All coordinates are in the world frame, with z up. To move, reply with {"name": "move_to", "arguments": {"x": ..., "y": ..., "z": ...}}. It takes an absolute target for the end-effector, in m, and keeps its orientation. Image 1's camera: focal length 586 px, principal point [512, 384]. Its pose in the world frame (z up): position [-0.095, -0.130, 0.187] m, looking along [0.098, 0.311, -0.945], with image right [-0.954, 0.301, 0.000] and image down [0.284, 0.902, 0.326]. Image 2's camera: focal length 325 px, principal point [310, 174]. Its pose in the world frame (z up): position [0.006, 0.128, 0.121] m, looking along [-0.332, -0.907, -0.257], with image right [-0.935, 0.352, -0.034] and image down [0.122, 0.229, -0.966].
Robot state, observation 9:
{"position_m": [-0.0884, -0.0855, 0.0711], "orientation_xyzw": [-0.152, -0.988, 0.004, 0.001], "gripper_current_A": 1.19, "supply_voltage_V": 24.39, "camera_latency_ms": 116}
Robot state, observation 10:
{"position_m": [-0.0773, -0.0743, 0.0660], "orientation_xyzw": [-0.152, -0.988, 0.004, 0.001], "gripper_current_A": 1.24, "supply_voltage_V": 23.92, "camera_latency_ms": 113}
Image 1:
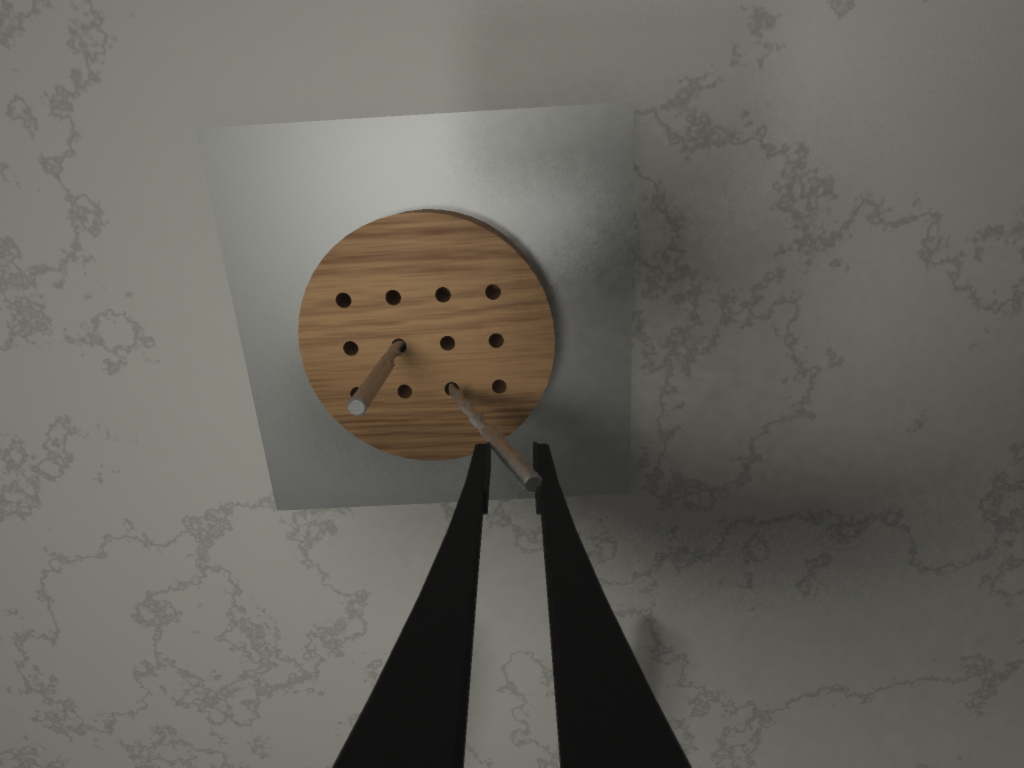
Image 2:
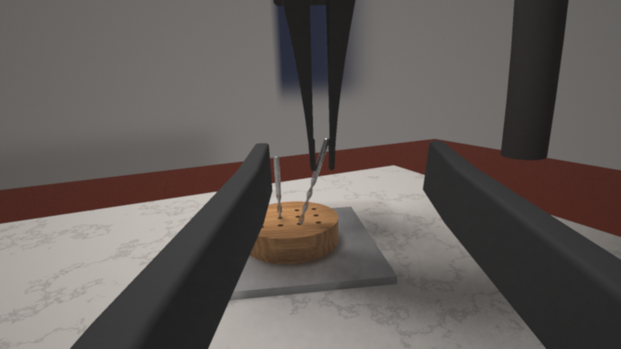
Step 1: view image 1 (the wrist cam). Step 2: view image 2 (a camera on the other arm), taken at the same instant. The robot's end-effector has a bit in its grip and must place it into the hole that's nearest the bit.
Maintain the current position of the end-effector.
{"name": "move_to", "arguments": {"x": -0.0773, "y": -0.0743, "z": 0.0660}}
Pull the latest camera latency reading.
113 ms
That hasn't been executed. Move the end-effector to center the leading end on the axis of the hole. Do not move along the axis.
{"name": "move_to", "arguments": {"x": -0.0768, "y": -0.0742, "z": 0.0660}}
